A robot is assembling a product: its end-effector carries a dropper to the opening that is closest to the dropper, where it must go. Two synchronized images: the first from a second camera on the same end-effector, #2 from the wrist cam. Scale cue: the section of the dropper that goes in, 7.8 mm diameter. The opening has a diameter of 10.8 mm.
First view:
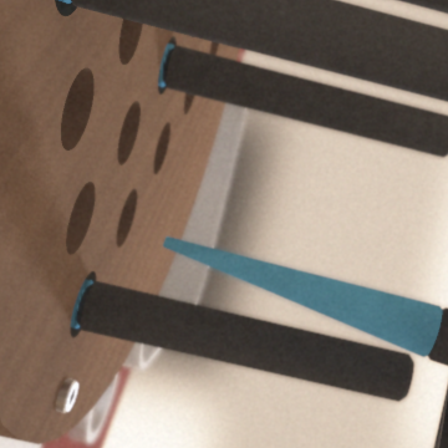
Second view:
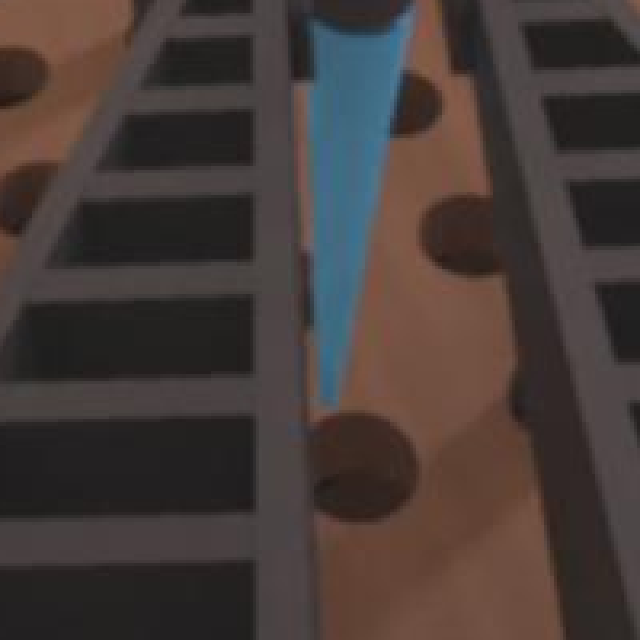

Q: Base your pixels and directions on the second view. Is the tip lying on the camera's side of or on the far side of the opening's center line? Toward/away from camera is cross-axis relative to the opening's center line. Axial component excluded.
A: Camera's side

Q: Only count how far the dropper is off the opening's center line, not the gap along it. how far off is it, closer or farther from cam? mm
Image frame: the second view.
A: closer, 4 mm

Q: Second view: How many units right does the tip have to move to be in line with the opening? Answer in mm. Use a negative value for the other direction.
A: 2

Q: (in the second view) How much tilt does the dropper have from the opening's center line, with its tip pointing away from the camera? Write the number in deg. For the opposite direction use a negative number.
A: 0

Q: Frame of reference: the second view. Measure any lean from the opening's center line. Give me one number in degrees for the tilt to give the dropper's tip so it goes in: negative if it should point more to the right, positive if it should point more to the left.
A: -6°

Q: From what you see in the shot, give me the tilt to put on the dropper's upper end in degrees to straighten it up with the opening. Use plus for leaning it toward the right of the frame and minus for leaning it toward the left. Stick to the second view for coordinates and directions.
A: -6°
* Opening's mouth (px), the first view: (81, 217)
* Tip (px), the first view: (164, 241)
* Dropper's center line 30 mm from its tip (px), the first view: (368, 310)
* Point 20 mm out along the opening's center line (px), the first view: (218, 250)
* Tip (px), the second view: (326, 399)
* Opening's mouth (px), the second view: (355, 465)
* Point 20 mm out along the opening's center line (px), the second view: (344, 292)
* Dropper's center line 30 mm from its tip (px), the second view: (348, 108)
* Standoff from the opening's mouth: 13 mm
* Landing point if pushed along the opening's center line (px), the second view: (334, 511)
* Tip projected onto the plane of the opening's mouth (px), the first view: (71, 219)

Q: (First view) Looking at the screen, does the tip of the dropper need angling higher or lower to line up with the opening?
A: Lower

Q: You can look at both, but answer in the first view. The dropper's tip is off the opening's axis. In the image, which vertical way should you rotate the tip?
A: Down
